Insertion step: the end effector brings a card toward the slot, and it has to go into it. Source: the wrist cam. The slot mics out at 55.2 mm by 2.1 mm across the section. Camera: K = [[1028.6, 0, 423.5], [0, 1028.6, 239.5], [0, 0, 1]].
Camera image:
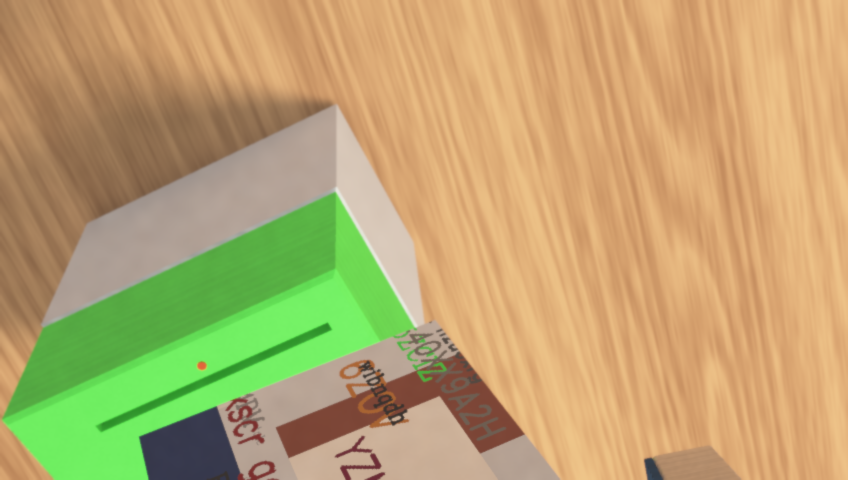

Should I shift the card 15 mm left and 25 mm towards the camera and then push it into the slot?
Not yet. That move goes the wrong way. Tilt the card's tail end 16.1° left and 6.0° away from the camera, pivoting on its tip. Roll it 14.0° counterclockwise, as seen from its tail end. Move the card 15 mm left and 25 mm away from the camera. Then slide it straight in.
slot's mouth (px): (211, 378)
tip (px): (292, 377)
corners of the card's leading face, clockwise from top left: (146, 432), (427, 322), (428, 326), (148, 436)
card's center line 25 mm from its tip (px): (334, 462)
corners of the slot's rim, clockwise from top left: (96, 425), (326, 322), (331, 330), (101, 432)
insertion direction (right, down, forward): [-0.07, -0.48, 0.87]
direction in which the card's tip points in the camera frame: [-0.36, -0.41, 0.84]
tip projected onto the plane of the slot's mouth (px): (298, 284)
